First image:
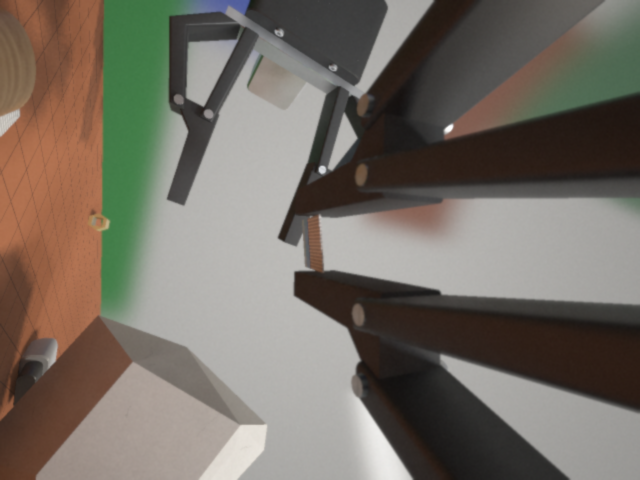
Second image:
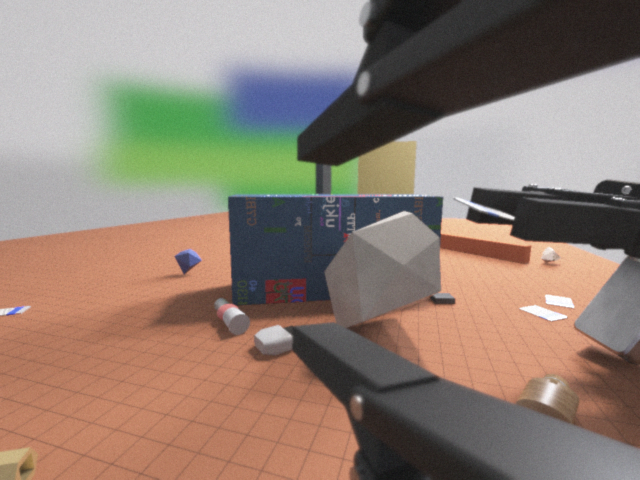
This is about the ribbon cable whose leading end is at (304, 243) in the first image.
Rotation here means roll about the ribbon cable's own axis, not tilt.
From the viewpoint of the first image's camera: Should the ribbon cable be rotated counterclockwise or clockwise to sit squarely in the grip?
clockwise
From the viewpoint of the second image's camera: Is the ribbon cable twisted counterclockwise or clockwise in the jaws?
clockwise
